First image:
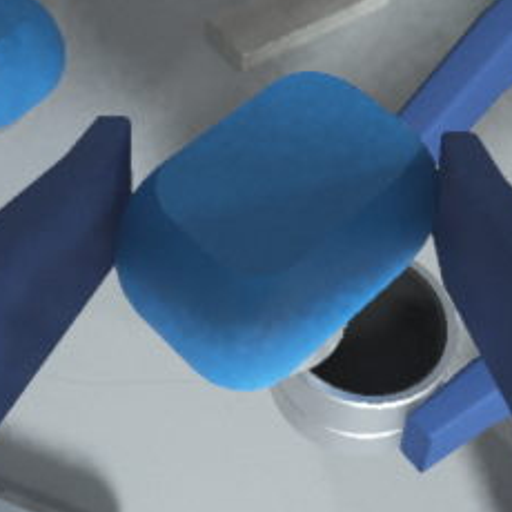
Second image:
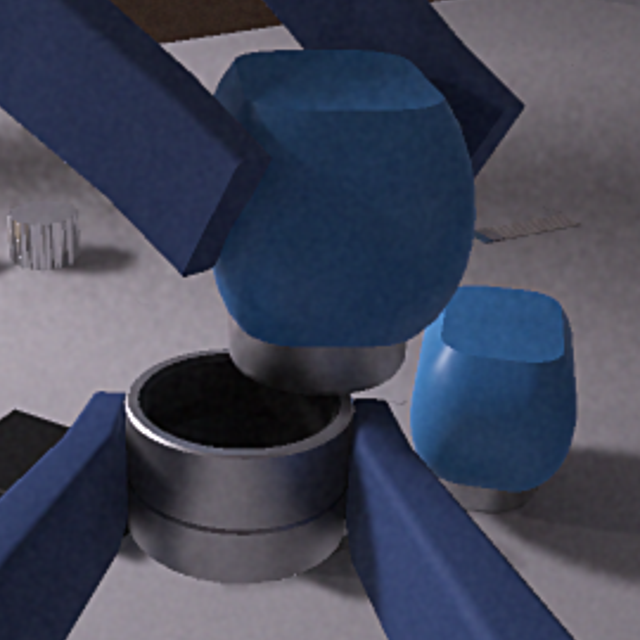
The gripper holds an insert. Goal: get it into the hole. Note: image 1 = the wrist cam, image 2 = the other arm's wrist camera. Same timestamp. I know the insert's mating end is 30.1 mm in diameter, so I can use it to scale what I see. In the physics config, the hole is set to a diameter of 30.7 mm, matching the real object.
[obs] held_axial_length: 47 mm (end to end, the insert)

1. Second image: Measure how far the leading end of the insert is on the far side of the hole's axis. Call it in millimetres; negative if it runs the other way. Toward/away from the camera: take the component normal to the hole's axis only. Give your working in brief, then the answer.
The second image: tip at (315,355), hole at (239,397)
The first image: tip at (270,309), hole at (364,319)
Let g be the gap along the axis, d the offset away from the second image's camera, and s the offset to the right in the second image
s ≈ 12.4 mm
In the second image it looks 7.4 mm out along the axis: 0.88 g + 0.47 d - 0.02 s = 7.4
In the first image it looks -3.2 mm out along the axis: 0.5 g - 0.7 d + 0.5 s = -3.2
Solving: g = 1.1 mm, d = 14.2 mm
Answer: 14.2

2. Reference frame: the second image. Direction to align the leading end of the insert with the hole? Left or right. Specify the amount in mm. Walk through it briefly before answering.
Tip at (315,355), hole at (239,397)
Gap along the axis ≈ 1.1 mm
Pushed straight in, it lands at (315,361)
Its miss has a component of 74.5 px right
Scale that way ≈ 6.02 px/mm
Offset = 74.5 / 6.02 = 12.4 mm
Answer: 12.4 mm left
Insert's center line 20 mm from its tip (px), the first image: (276,255)
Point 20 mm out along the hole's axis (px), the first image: (378,265)
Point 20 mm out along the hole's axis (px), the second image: (242,282)
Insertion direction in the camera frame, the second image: [0.00, 0.90, 0.44]
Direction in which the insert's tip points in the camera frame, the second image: [0.00, 0.90, 0.44]
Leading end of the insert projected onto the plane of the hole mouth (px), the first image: (270,312)
